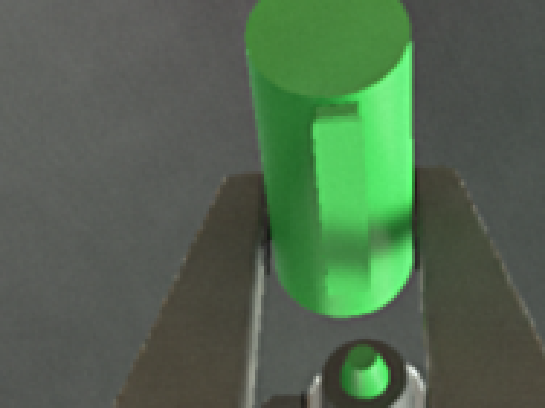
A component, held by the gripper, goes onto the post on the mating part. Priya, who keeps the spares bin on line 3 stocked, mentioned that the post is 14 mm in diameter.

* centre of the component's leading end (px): [343, 257]
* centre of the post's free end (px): [362, 358]
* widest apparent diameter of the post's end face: 29 px
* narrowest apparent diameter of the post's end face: 26 px
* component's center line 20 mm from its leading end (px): [337, 172]
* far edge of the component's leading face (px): [337, 201]
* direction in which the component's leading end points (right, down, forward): [0.01, 0.64, 0.77]
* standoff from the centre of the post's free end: 21 mm
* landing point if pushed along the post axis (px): [353, 341]
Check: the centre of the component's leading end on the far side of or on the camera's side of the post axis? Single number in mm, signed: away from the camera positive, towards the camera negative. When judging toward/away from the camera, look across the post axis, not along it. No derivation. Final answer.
3
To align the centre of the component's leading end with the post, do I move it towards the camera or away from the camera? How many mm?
3 mm towards
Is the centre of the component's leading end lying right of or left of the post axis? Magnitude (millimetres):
1 mm left
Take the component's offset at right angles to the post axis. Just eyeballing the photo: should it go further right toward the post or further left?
It should go further right.
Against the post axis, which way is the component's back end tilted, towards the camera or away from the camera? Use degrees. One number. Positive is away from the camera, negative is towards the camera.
-3.1
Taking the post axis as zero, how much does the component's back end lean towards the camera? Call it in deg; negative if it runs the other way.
3.1
